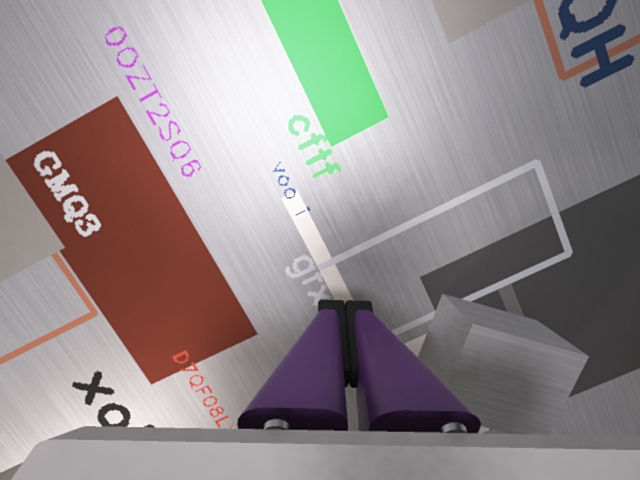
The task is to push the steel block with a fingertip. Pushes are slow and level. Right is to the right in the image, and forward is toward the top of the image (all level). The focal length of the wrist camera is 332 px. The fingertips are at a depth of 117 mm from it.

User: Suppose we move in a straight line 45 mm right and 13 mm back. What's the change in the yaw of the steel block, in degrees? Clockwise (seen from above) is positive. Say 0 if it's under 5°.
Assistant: 9

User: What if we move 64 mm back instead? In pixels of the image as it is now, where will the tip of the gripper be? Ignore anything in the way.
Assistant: (341, 459)
